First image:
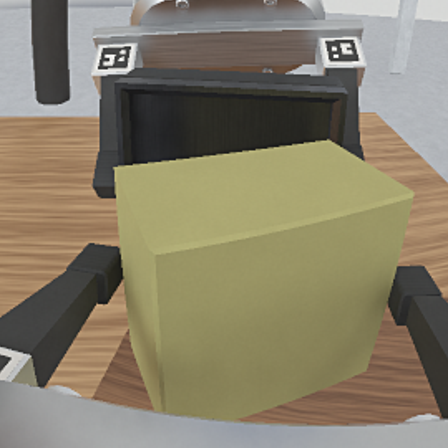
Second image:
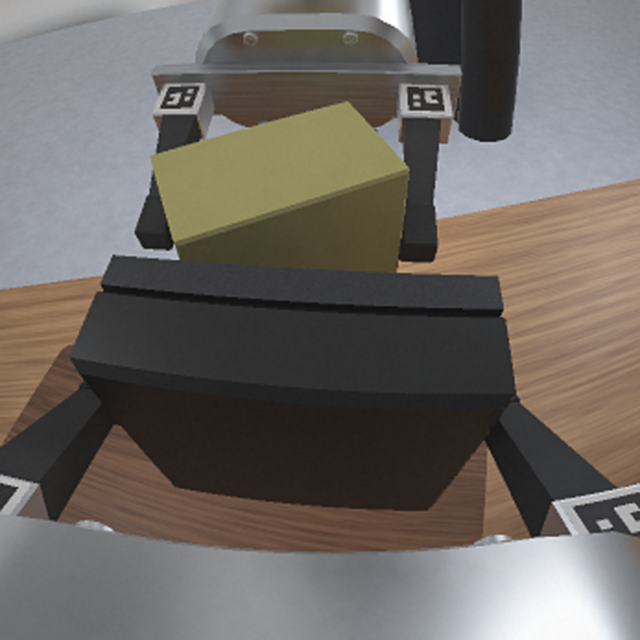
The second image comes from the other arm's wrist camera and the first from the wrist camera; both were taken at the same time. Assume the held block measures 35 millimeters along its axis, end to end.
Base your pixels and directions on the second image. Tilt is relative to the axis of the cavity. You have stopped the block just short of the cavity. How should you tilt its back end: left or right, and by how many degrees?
Right, 28°
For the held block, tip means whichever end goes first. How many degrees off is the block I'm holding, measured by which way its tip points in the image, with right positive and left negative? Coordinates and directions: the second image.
28°
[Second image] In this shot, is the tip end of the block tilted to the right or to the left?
It's tilted to the right.
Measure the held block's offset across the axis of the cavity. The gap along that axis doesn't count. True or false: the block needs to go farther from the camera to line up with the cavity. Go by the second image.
False
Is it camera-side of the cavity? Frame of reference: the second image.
No.
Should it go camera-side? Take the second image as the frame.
Yes.
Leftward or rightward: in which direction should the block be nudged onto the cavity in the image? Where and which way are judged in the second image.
Rightward
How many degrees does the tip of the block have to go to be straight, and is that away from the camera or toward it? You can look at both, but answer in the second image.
4°, away from the camera
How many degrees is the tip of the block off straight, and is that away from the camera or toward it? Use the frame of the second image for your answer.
4°, toward the camera
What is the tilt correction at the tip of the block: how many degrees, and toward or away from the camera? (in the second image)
4° away from the camera
